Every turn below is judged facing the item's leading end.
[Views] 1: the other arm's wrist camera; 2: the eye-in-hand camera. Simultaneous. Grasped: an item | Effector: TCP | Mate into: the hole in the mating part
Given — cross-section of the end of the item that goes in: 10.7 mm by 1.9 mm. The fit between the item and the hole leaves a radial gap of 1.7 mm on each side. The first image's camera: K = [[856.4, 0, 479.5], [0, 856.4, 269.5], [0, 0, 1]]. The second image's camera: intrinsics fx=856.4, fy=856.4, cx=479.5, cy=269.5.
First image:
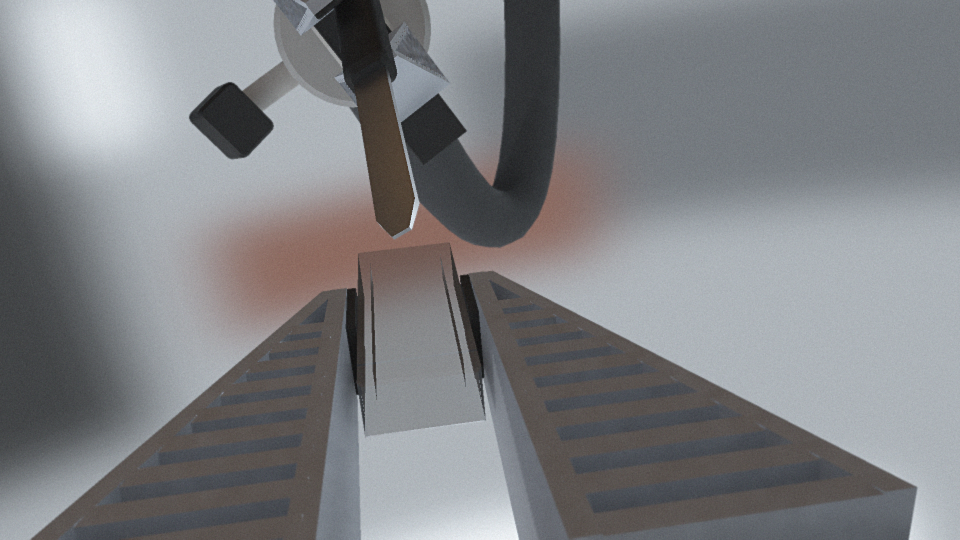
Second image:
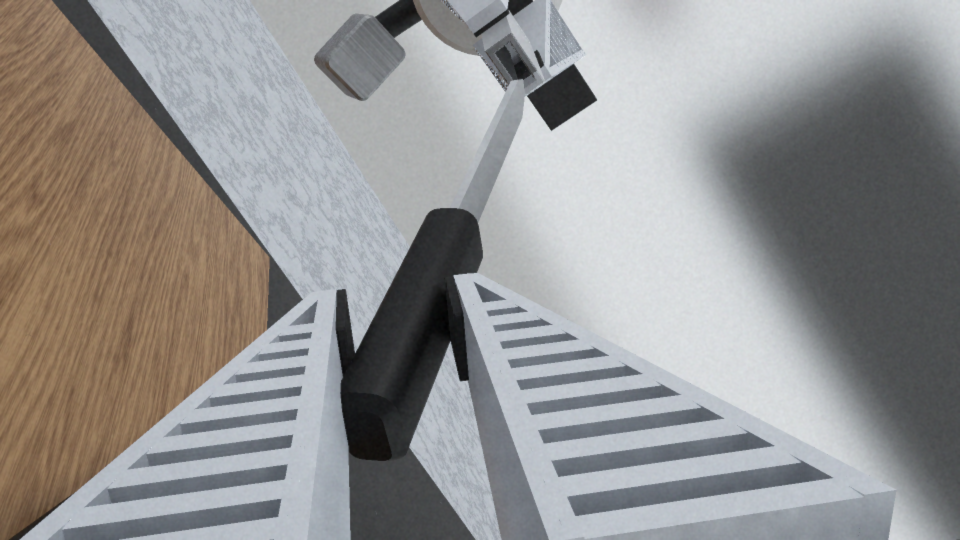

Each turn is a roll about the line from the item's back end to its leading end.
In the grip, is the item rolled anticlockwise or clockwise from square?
Clockwise
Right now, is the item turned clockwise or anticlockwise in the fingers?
Clockwise
